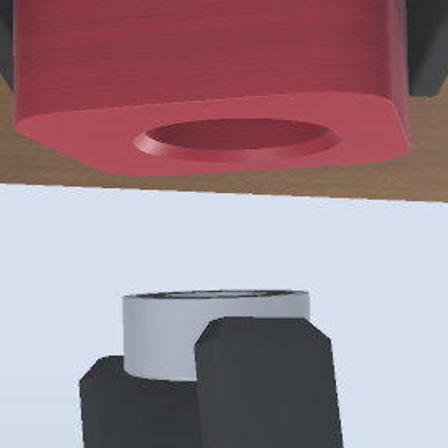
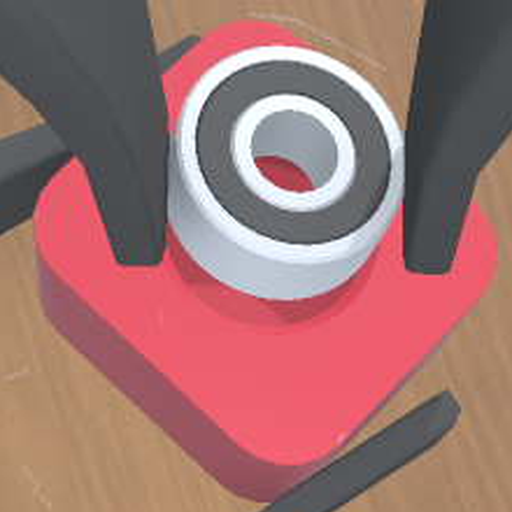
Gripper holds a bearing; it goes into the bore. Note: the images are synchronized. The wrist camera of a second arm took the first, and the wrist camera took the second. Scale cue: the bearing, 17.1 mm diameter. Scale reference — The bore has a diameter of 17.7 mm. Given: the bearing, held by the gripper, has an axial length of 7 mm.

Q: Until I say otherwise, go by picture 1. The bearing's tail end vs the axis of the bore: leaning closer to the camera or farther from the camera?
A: farther
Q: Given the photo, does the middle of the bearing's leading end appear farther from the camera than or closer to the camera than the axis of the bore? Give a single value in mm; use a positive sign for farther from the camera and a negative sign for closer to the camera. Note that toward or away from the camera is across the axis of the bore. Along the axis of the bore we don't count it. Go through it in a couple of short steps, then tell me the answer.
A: Picture 1: leading end at (216, 294), bore at (237, 142)
Picture 2: leading end at (274, 194), bore at (267, 224)
Let g be the gap along the axis, d the offset away from picture 1's camera, and s the offset to the right in picture 1
s ≈ -2.3 mm
In picture 1 it looks 13.7 mm out along the axis: 0.98 g + 0.21 d = 13.7
In picture 2 it looks -0.3 mm across the axis (right is positive): 0.64 d - 0.77 s = -0.3
Solving: g = 14.7 mm, d = -3.2 mm
Answer: -3.2
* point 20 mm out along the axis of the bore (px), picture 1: (241, 351)
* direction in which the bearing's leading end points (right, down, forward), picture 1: [-0.02, -1.00, -0.05]
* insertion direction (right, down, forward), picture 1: [-0.02, -1.00, 0.05]
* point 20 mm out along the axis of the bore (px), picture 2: (302, 119)
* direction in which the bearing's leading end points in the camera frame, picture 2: [-0.24, 0.22, 0.95]
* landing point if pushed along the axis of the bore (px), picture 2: (251, 263)
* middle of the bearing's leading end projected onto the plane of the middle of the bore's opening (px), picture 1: (213, 135)
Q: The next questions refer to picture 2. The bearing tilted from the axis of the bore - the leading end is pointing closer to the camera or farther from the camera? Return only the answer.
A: closer
